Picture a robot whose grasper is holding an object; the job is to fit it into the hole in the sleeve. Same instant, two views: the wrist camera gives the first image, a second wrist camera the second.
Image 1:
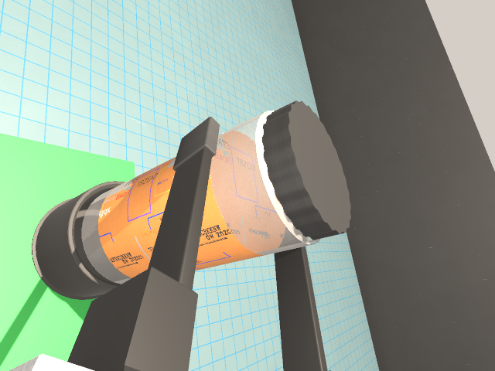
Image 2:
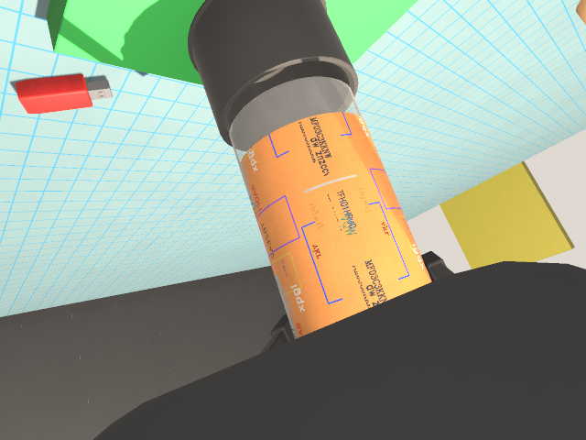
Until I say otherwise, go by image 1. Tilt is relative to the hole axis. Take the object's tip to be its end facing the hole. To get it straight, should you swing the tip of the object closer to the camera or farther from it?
farther
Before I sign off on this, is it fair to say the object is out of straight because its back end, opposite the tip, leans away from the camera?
Yes
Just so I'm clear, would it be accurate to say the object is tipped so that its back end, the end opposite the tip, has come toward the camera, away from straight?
No
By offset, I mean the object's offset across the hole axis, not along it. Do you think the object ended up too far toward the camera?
Yes
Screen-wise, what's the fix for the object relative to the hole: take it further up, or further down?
Take it further up on the screen.
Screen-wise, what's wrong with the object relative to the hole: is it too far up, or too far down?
It's too far down on the screen.
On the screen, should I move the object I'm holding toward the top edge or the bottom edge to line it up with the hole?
top
